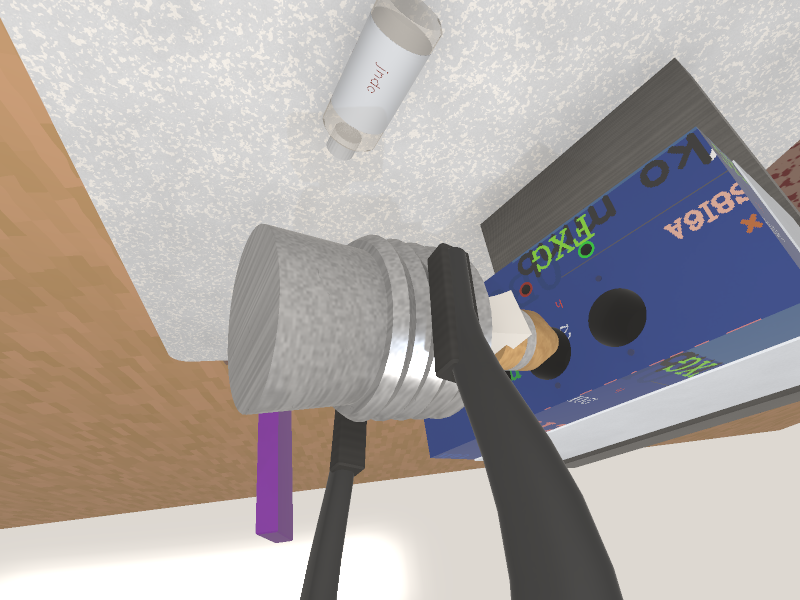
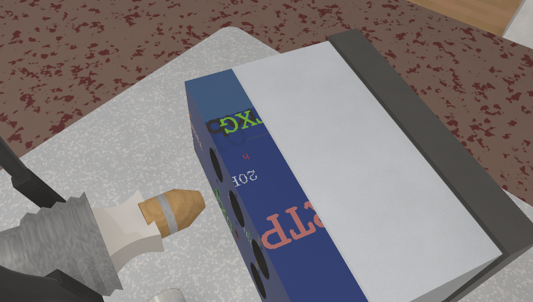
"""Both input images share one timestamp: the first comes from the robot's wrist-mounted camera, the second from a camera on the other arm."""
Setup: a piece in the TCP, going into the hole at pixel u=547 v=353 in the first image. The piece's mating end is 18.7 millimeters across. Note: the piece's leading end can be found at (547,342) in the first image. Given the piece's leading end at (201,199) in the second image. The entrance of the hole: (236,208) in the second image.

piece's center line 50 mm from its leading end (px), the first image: (419,331)
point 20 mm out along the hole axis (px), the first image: (509,343)
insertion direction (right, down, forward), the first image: [0.81, 0.21, 0.55]
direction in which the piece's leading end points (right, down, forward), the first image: [0.85, 0.10, 0.52]
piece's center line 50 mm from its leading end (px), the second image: (93,244)
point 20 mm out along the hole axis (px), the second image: (196,224)
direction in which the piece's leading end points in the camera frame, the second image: [0.85, -0.34, 0.40]
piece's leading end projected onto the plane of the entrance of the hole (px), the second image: (228,189)
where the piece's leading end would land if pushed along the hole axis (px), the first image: (572,348)
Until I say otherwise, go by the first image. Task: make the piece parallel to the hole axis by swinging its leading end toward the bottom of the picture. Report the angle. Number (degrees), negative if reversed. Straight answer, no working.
7
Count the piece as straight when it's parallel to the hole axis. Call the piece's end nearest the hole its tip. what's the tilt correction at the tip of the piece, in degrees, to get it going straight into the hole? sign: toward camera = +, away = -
-2°
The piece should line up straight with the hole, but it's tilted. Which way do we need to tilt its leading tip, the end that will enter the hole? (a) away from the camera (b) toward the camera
a
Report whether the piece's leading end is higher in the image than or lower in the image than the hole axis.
higher
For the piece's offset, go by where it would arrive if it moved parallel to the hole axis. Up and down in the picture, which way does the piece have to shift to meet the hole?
Down
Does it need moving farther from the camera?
Yes.
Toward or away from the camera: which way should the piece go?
Away from the camera
